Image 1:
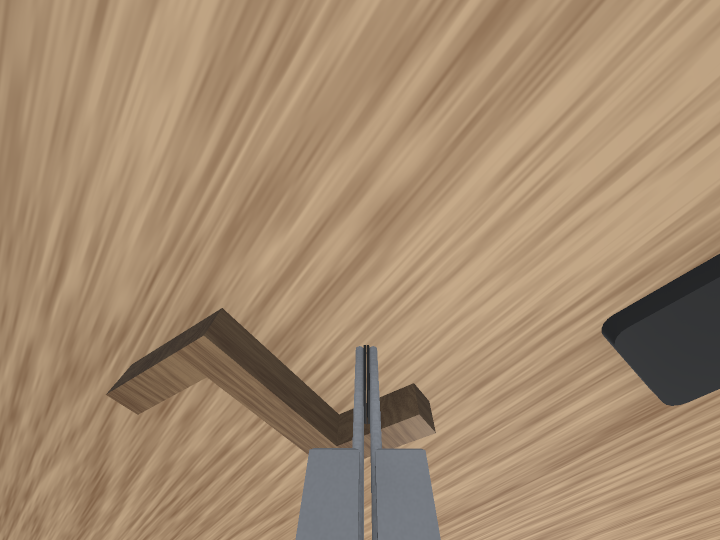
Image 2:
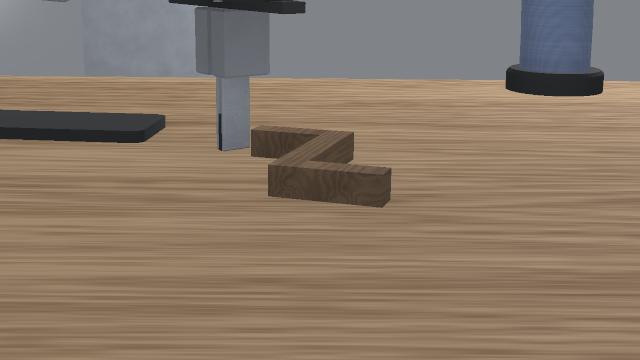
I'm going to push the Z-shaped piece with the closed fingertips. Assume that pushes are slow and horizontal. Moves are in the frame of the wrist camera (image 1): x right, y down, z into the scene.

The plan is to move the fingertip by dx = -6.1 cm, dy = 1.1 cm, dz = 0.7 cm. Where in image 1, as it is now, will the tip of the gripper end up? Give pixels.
[227, 382]

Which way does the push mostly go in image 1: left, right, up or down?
left

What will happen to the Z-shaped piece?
It slides, and turns counterclockwise by about 15° (seen from above).
